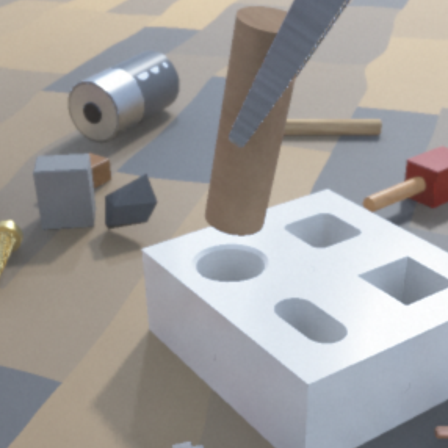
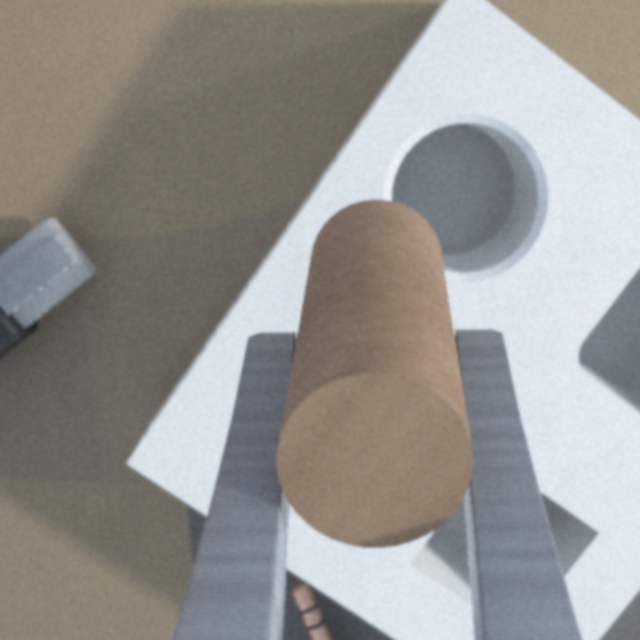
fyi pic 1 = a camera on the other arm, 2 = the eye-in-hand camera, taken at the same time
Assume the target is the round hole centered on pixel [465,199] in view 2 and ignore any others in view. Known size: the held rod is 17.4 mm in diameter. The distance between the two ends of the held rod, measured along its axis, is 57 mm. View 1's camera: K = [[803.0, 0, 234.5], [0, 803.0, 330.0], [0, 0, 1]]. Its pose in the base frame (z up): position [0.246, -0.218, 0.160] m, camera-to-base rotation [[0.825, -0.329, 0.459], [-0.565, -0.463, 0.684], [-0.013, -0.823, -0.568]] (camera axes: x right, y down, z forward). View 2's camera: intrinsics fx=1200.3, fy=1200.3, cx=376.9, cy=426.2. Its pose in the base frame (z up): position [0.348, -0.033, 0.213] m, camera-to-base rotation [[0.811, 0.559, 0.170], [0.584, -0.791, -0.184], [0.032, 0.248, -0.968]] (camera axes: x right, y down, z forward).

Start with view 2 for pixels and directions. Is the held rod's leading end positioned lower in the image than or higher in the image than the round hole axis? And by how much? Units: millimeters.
6.8 mm lower

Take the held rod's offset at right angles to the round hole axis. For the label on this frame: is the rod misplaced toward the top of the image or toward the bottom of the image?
Bottom

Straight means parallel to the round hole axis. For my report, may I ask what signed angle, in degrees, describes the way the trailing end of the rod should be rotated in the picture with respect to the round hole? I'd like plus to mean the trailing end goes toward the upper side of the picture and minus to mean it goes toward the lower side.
+11.1°

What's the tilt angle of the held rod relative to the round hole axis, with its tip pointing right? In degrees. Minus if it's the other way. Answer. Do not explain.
1.9

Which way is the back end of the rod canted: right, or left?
It's canted left.
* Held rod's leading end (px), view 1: (234, 219)
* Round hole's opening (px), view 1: (230, 262)
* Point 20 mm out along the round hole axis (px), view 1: (229, 205)
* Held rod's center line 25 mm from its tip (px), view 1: (249, 140)
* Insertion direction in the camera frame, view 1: [0.01, 0.82, 0.57]
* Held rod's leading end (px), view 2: (376, 264)
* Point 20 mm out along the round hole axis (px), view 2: (481, 209)
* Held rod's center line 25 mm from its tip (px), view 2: (375, 332)
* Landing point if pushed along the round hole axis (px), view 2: (371, 246)
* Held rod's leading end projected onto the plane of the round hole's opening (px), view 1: (235, 287)

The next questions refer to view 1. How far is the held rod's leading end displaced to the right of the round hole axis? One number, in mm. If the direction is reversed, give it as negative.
1.5
